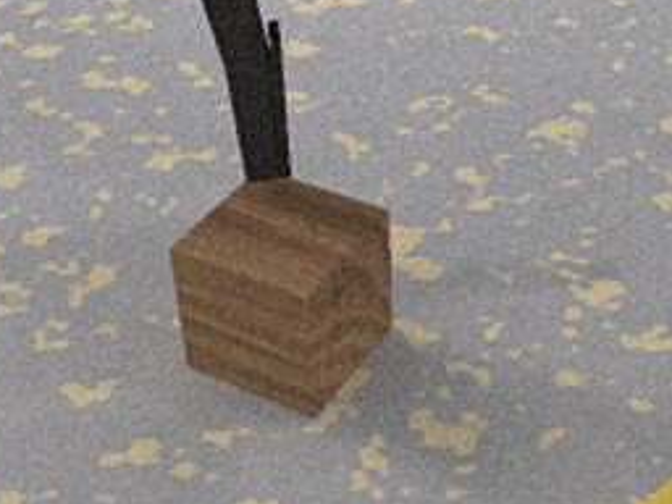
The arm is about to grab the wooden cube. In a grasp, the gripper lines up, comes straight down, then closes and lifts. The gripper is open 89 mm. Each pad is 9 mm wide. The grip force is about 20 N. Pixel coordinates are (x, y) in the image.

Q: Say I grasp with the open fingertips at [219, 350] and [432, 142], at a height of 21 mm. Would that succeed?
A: Yes.
